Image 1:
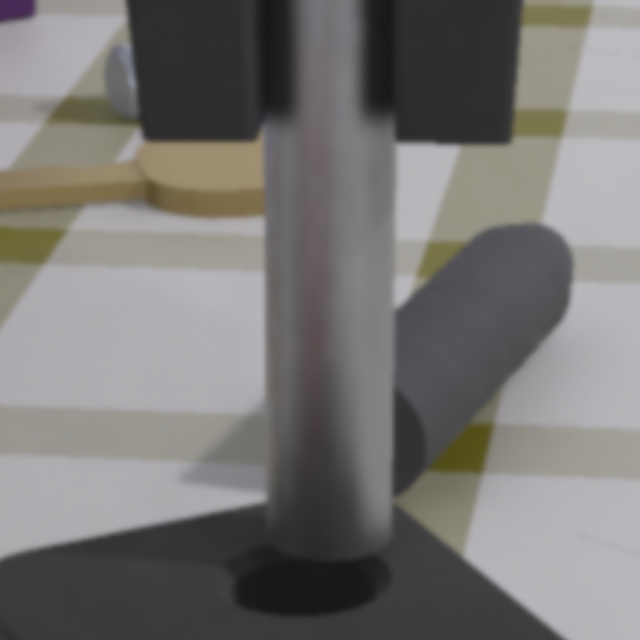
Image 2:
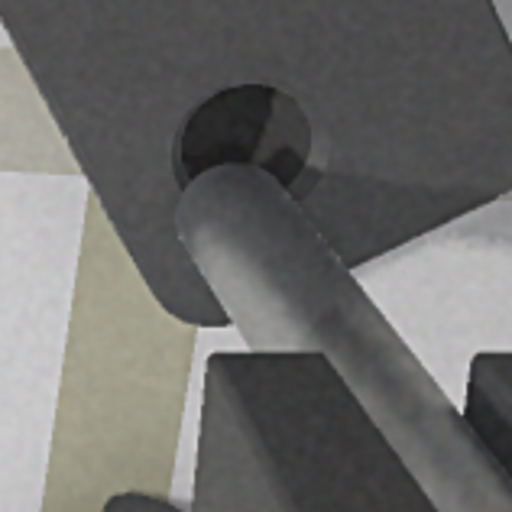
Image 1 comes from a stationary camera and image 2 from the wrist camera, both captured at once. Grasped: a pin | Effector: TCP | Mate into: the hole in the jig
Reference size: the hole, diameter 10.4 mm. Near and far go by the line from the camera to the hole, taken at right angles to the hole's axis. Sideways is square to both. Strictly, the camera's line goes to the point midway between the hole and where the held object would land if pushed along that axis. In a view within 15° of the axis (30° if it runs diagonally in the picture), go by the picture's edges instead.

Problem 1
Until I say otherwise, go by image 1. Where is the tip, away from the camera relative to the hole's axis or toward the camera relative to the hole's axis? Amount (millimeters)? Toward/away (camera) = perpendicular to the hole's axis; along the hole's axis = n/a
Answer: 4.9 mm away

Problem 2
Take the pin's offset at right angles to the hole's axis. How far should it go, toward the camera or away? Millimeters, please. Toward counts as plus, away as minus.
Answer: +4.9 mm

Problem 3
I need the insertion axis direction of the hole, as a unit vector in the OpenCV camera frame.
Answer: [0.00, 0.89, 0.46]

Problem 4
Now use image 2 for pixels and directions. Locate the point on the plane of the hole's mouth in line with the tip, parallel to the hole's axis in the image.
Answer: (227, 208)

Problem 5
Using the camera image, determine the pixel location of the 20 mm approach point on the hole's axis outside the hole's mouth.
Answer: (356, 279)

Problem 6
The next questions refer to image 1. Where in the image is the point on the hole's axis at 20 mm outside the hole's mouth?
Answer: (296, 307)

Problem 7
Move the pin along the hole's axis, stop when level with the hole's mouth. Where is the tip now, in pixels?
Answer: (328, 548)

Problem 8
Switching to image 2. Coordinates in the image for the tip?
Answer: (228, 209)

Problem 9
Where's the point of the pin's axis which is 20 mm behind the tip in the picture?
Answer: (322, 343)

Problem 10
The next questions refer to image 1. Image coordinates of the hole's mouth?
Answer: (303, 578)

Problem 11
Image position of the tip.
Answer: (328, 545)

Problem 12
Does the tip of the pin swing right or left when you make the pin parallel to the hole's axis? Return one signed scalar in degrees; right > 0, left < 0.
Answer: 1

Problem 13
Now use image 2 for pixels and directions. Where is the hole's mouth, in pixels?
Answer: (250, 150)

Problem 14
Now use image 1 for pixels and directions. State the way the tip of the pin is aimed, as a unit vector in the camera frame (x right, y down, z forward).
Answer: [-0.02, 0.88, 0.47]

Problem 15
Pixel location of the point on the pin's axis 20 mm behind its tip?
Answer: (329, 280)
